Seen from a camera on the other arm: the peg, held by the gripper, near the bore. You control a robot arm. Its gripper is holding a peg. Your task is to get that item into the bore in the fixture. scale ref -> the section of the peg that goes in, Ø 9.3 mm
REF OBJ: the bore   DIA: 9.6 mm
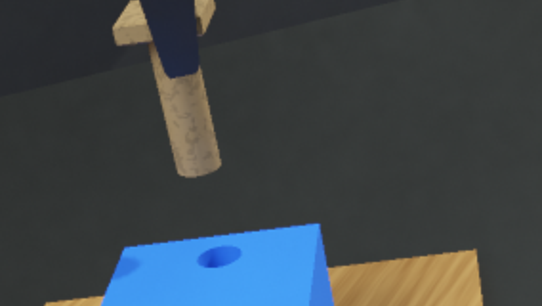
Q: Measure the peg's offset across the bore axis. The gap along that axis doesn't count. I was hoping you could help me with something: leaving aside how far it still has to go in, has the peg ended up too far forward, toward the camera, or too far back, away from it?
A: back
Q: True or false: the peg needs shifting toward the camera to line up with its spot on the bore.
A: True
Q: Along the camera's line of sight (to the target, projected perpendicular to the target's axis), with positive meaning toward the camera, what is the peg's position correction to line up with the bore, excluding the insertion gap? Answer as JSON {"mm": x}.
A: {"mm": 8.8}
